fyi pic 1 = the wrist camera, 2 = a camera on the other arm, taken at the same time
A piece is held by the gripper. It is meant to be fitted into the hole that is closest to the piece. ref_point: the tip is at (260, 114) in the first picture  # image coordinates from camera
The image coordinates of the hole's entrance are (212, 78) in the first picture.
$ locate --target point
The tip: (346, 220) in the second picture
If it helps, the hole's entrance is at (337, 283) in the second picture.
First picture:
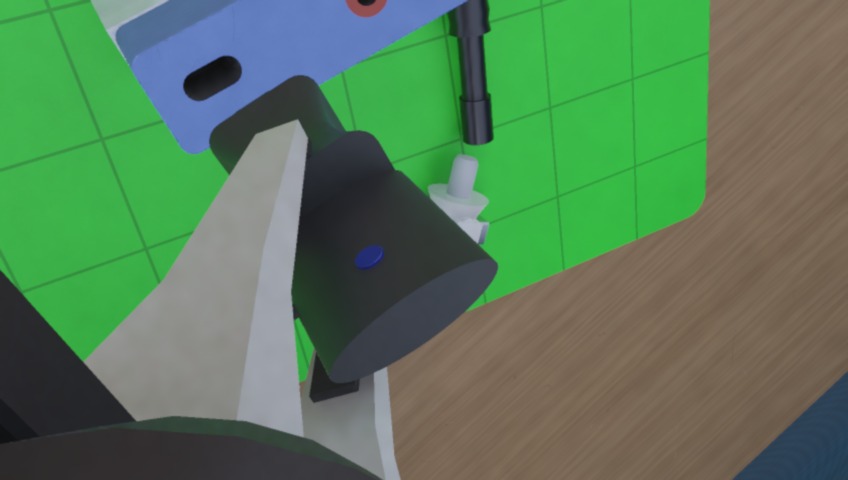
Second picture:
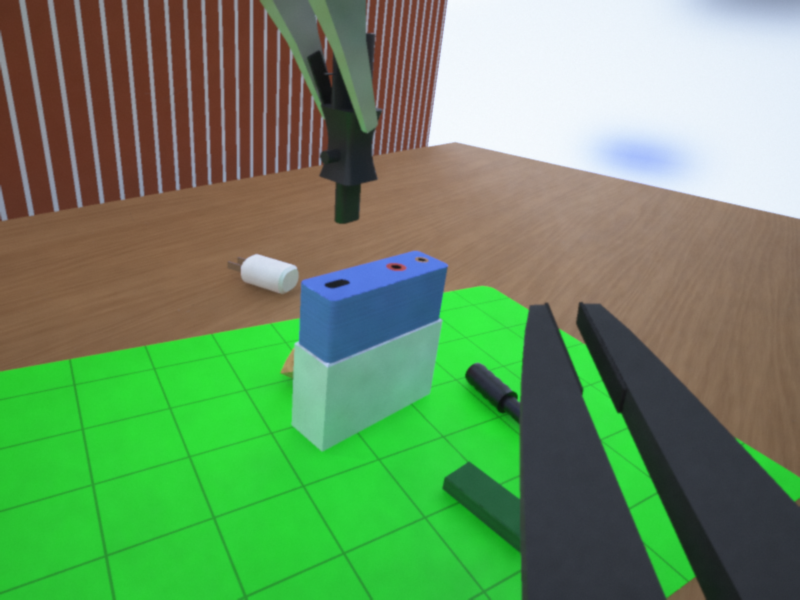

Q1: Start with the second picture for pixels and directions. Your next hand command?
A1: Twist the piece 5° clockwise, as seen from its rear end. Shift the piece 2 mm left and 1 mm to the near side. Then slide it straight in.
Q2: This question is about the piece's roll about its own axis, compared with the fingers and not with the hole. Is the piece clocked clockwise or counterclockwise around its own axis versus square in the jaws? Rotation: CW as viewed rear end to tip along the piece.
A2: counterclockwise
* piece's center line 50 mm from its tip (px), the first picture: (336, 215)
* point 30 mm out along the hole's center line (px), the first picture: (244, 113)
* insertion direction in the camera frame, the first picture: [-0.42, -0.40, 0.81]
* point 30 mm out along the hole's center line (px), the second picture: (341, 226)
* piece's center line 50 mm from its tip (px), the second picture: (351, 110)
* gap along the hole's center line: 33 mm
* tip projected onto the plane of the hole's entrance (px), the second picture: (342, 283)
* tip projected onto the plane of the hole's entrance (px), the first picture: (224, 75)
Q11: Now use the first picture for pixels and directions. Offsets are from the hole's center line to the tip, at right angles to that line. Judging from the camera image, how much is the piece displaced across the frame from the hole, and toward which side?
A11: 3 mm toward the right
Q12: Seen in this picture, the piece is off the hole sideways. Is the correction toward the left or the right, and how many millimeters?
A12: Toward the left, 3 mm
